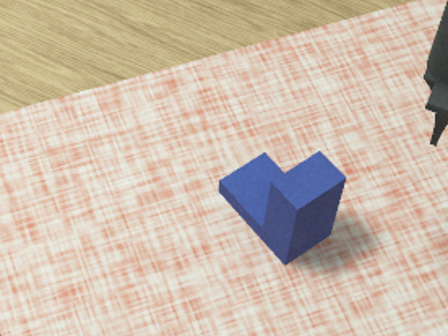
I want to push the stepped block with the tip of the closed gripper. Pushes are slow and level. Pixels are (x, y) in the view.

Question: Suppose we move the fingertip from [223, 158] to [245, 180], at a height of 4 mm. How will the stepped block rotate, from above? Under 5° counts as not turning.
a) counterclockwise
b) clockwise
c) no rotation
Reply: c
